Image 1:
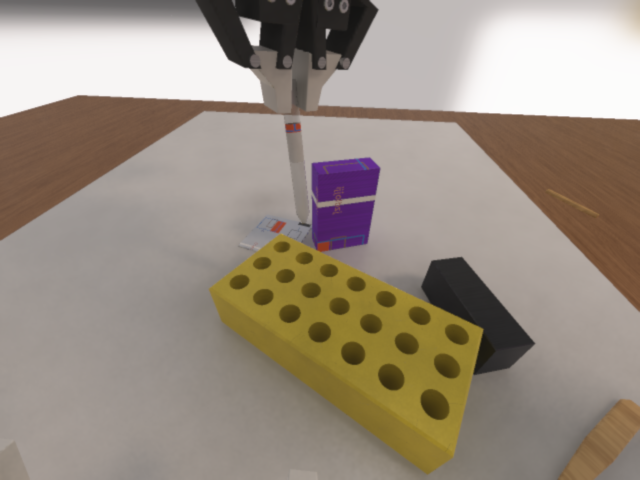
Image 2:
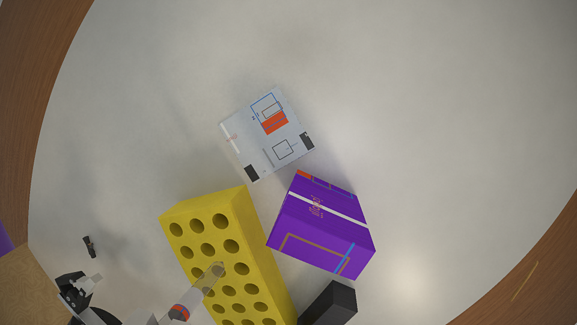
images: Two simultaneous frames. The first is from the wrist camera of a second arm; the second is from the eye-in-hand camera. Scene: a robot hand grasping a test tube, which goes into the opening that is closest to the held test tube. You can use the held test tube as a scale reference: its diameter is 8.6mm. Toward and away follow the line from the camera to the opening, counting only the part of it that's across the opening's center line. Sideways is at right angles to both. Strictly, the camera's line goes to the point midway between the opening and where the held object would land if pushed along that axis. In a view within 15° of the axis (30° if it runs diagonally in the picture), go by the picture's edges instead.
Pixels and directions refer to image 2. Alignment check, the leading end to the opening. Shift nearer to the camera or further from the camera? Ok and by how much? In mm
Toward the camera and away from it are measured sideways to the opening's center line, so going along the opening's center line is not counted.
5.4 mm further

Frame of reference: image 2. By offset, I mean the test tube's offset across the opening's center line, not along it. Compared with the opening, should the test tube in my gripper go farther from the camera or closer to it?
It should go farther from the camera.

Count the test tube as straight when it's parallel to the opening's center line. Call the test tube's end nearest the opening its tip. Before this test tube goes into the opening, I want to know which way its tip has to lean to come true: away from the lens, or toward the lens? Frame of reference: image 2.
Toward the lens

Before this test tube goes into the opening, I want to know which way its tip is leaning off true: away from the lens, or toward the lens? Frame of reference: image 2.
Away from the lens

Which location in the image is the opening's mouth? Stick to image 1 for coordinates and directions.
(304, 258)

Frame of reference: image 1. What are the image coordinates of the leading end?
(304, 223)

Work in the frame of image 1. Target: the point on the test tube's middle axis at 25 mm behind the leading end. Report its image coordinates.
(299, 186)

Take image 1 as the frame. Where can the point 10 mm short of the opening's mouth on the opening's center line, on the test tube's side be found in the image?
(304, 247)

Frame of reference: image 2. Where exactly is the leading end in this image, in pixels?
(222, 262)

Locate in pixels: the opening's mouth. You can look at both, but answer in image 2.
(231, 246)

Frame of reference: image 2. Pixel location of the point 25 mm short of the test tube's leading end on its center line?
(207, 280)

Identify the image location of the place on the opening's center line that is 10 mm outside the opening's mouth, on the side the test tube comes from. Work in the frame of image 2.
(226, 253)

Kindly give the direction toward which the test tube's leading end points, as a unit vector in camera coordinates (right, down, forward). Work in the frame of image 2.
[0.08, -0.02, 1.00]

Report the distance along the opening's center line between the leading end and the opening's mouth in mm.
26.4 mm

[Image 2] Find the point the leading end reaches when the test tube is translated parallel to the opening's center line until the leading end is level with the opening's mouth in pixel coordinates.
(235, 242)

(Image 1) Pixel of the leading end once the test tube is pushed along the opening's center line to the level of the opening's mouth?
(305, 252)

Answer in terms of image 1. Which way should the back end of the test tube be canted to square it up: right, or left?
It should be canted right.

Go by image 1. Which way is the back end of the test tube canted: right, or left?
It's canted left.
